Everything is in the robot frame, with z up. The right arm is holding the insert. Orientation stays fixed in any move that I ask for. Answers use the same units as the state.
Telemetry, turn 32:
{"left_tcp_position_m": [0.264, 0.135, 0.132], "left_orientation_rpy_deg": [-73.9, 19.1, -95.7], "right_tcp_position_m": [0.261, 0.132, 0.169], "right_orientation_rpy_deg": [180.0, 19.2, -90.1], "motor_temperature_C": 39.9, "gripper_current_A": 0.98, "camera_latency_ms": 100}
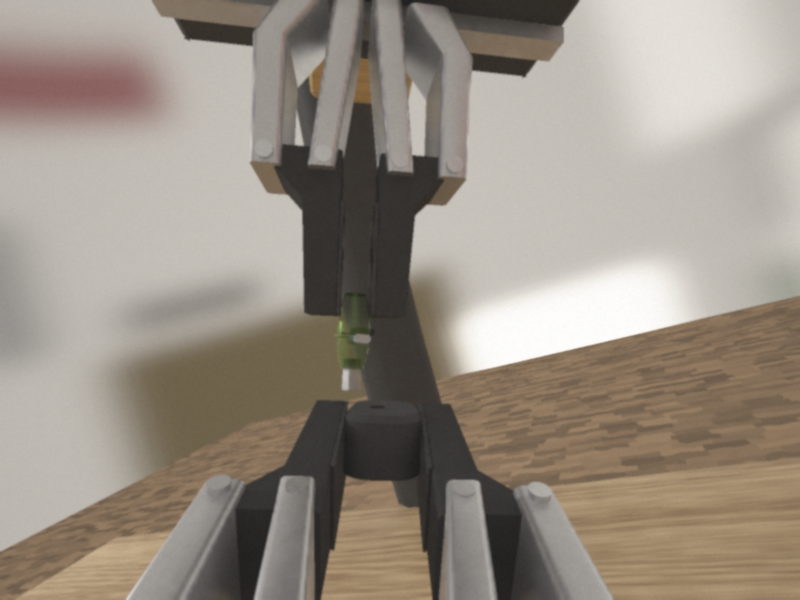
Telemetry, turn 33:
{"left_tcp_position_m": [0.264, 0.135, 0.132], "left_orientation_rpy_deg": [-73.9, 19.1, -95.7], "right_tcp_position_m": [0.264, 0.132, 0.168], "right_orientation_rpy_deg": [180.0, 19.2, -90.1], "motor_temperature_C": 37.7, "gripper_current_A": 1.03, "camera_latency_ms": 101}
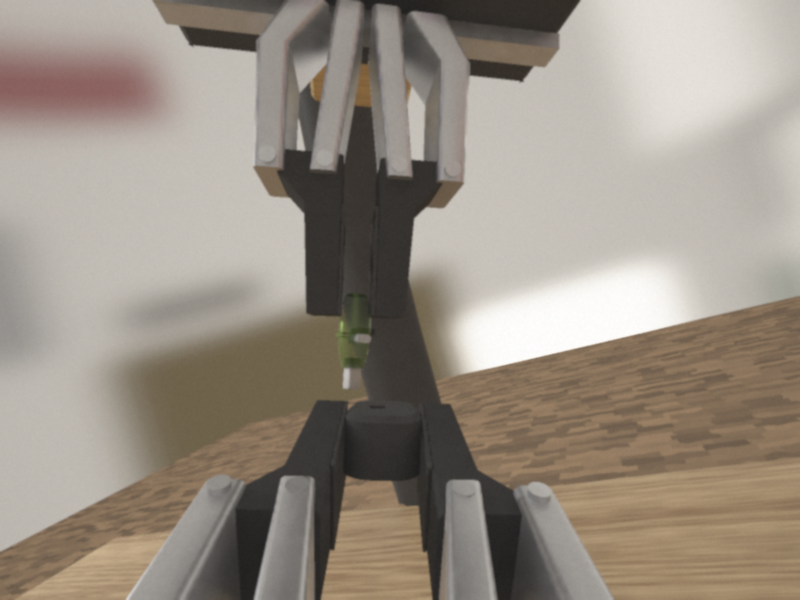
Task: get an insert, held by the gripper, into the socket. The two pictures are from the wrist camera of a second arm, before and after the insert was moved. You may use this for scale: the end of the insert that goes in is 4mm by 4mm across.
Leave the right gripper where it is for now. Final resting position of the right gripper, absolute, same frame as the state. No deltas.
[0.264, 0.132, 0.168]
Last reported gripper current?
1.03 A
